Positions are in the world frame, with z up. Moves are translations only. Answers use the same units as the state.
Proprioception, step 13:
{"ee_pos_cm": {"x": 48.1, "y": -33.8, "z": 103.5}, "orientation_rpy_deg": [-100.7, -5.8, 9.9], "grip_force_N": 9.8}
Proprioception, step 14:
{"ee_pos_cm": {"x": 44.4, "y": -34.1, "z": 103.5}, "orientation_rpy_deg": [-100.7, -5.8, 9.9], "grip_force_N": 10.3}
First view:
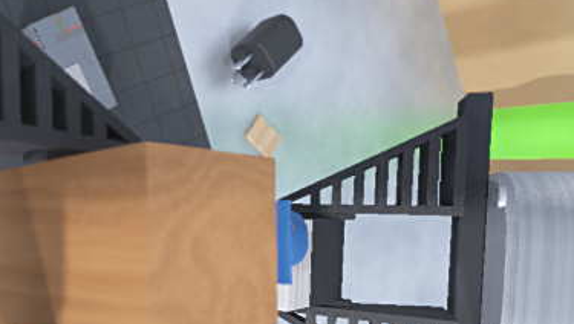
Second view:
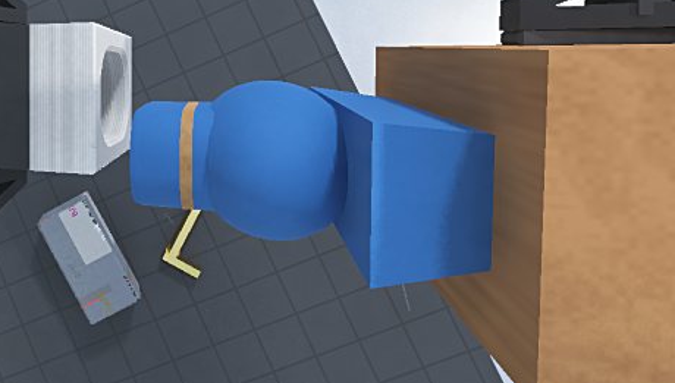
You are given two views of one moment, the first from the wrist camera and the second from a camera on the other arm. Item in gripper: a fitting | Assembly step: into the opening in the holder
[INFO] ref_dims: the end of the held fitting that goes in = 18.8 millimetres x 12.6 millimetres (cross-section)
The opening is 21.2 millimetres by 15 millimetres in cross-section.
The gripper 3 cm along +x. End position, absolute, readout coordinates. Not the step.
{"x": 47.4, "y": -34.1, "z": 103.5}
